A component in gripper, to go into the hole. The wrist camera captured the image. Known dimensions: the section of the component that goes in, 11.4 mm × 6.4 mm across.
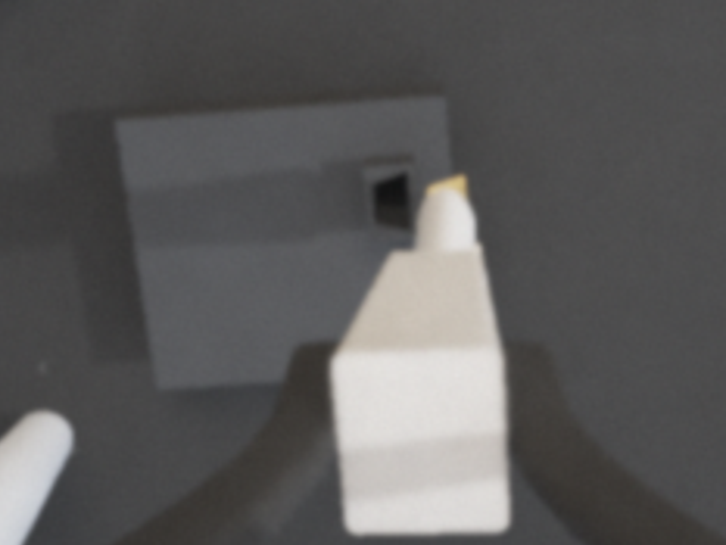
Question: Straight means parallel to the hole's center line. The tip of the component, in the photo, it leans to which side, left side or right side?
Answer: right
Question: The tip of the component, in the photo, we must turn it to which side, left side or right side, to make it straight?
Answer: left
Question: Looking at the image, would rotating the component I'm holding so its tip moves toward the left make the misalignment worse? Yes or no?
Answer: No
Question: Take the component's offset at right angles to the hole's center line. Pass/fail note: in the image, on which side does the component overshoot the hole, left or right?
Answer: Right
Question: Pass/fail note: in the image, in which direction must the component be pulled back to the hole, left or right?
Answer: Left
